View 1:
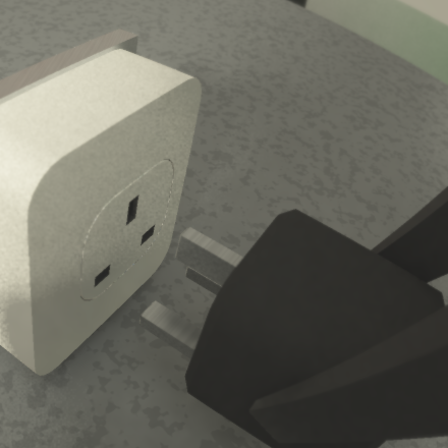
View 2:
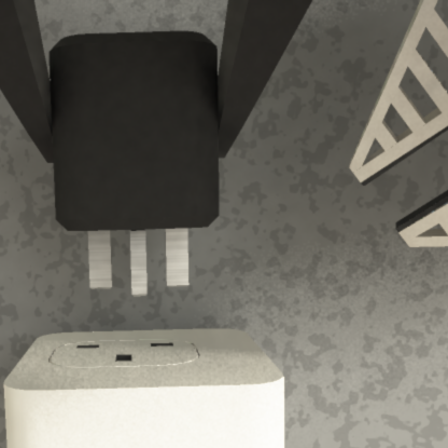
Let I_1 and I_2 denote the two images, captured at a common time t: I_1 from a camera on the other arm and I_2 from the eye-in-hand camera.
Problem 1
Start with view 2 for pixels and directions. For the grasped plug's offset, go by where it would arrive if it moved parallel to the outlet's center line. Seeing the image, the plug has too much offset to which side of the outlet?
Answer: The right
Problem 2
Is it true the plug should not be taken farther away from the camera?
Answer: No
